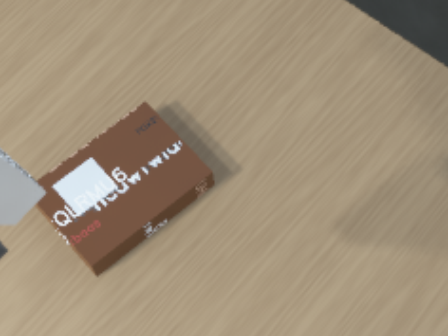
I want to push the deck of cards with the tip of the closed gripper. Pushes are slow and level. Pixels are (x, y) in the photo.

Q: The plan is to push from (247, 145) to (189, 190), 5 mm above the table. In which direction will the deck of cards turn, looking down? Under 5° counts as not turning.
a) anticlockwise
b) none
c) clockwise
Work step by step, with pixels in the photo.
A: In the photo, it goes mostly left.
The center of mass is at (121, 187).
The push's line passes below the center of mass.
Pushing left, below the center of mass, turns it clockwise.
Answer: c
